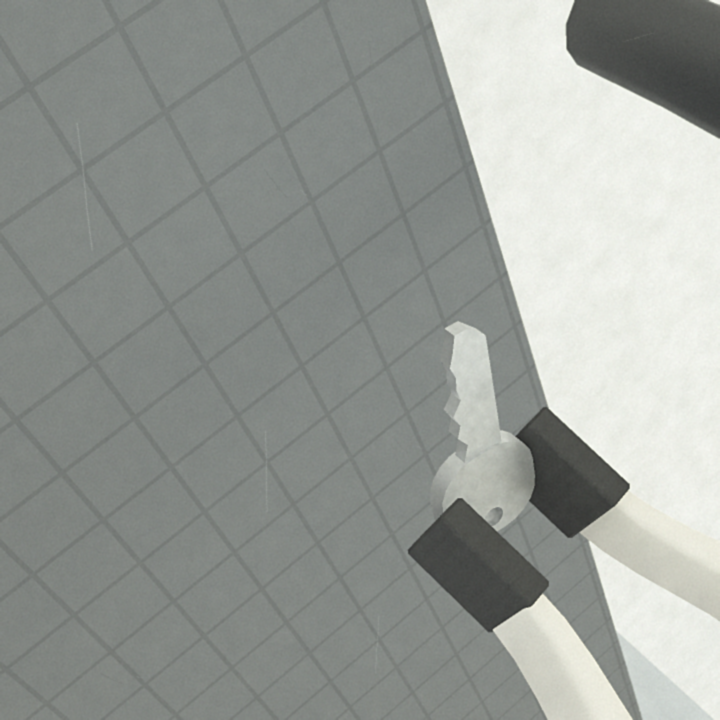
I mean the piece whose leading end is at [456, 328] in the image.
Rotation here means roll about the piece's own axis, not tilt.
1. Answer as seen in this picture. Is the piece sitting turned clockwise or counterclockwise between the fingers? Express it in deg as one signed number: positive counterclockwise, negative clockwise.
-16

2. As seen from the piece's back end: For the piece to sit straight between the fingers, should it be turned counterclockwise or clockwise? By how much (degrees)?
clockwise, 16°

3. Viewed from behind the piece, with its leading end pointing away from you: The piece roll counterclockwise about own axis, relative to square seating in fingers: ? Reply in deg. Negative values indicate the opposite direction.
16

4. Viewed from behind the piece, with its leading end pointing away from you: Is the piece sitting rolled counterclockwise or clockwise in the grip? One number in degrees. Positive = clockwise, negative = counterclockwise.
-16

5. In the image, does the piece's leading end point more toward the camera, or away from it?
toward
